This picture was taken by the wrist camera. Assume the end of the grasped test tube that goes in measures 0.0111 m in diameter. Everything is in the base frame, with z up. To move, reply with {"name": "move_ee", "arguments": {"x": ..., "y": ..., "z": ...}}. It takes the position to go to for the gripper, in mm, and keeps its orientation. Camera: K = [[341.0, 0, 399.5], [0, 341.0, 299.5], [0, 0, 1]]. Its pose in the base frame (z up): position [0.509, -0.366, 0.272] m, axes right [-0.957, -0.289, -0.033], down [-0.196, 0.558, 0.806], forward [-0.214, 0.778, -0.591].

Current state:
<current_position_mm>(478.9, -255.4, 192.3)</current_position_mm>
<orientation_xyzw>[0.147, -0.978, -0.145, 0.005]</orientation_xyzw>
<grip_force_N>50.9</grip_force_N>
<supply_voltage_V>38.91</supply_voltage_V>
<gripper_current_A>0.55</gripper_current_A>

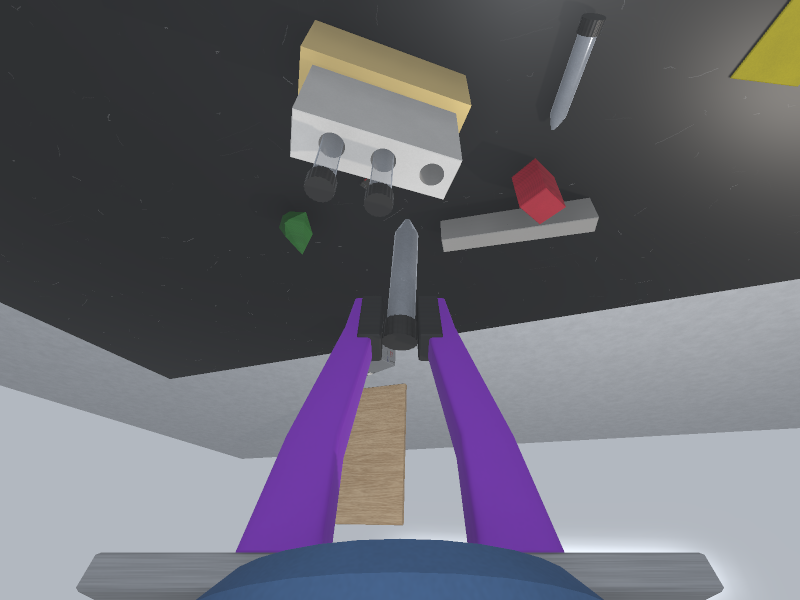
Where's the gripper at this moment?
(478.9, -255.4, 192.3)
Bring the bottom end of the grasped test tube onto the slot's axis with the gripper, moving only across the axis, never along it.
{"name": "move_ee", "arguments": {"x": 467.1, "y": -260.0, "z": 192.3}}
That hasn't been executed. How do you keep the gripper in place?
{"name": "move_ee", "arguments": {"x": 478.9, "y": -255.4, "z": 192.3}}
